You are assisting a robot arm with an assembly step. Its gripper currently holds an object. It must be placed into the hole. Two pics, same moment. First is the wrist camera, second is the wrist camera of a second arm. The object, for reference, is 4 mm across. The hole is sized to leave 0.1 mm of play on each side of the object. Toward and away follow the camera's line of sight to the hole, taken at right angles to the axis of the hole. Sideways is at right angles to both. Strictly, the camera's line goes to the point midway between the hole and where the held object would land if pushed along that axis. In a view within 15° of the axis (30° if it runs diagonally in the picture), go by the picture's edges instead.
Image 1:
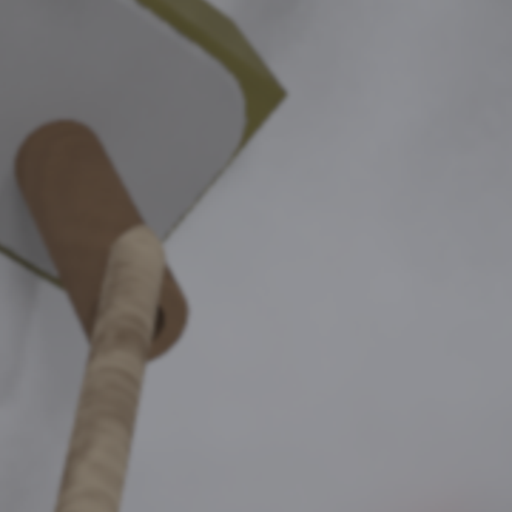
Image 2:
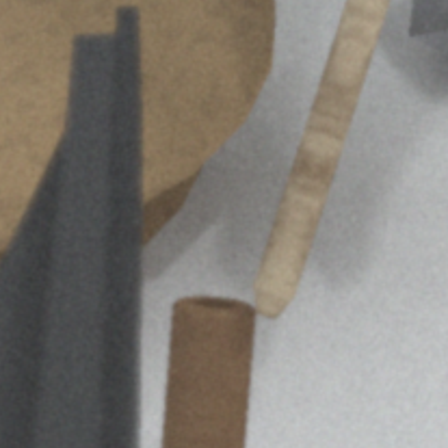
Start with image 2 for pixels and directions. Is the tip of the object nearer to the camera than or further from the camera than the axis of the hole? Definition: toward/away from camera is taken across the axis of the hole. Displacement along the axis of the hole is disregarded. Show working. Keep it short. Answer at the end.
Image 2: tip at [265, 316], hole at [214, 303]
Image 1: tip at [142, 236], hole at [138, 324]
Let g be the gap along the axis, d the offset away from image 2's camera, and s the offset to the right in image 2
s ≈ 4.9 mm
In image 2 it looks -0.7 mm out along the axis: 0.98 g + 0.2 d = -0.7
In image 1 it looks 3.0 mm across the axis (right is positive): -0.88 d - 0.48 s = 3.0
Solving: g = 0.5 mm, d = -6.1 mm
So: nearer
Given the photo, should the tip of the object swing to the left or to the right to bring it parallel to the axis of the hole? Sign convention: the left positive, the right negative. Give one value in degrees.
-13
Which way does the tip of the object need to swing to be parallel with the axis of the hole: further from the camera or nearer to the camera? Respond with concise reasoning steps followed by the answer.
If it were straight, the object would be seen about 78° from end-on
It's seen about 96° from end-on
Its rear end leans 96 - 78 = 18° further from the camera, so its tip points nearer to the camera
So: further
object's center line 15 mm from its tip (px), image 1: [116, 365]
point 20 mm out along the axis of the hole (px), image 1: [214, 477]
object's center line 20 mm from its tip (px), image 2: [330, 115]
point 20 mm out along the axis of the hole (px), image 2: [231, 96]
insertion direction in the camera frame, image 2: [-0.08, 0.99, 0.08]
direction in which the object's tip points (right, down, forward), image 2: [-0.32, 0.92, -0.22]
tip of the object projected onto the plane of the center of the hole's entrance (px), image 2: [265, 321]
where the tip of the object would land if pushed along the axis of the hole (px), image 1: [140, 233]
